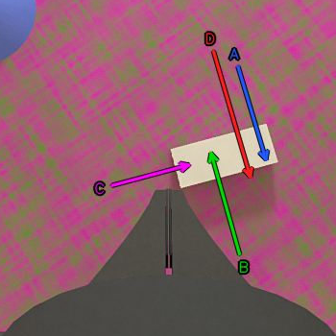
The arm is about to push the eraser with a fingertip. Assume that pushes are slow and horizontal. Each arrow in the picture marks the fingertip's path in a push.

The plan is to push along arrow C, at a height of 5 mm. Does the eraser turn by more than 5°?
No
